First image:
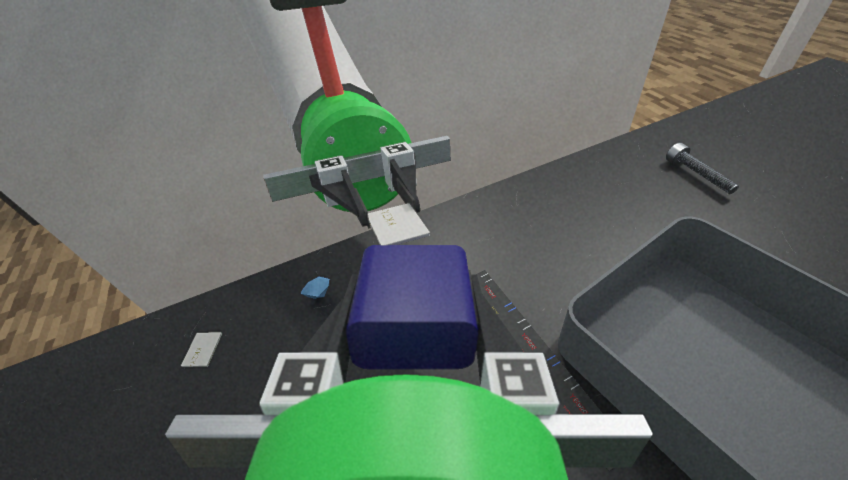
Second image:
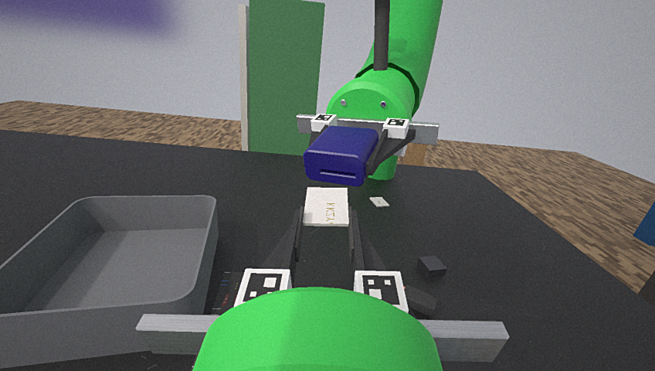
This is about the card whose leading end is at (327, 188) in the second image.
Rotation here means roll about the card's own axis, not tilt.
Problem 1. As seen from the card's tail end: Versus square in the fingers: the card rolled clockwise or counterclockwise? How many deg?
0.0°
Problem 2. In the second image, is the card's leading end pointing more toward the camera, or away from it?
away
